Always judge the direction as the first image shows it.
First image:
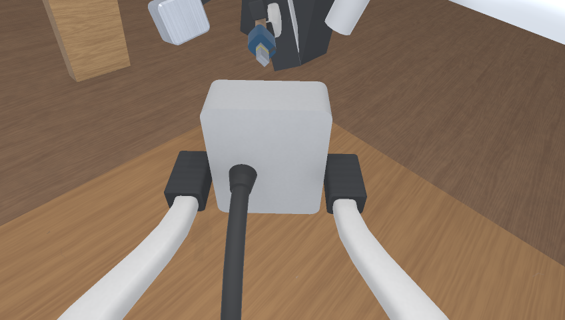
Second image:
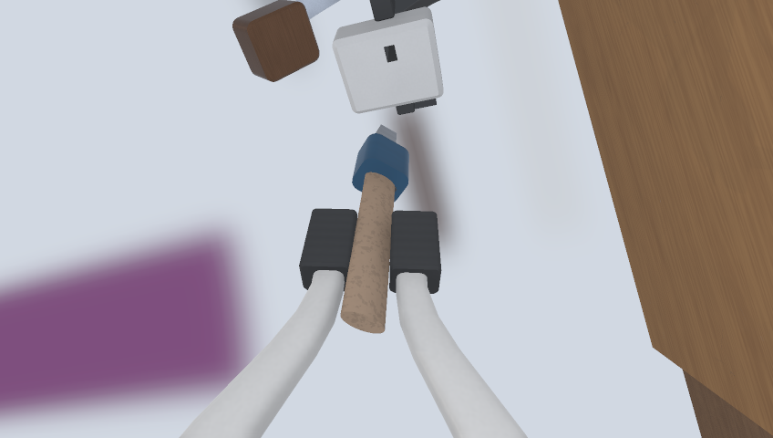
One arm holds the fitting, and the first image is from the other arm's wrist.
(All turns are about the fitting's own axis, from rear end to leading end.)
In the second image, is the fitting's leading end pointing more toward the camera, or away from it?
away
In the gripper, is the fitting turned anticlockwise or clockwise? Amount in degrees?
anticlockwise, 30°
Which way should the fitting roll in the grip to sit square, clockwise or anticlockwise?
clockwise
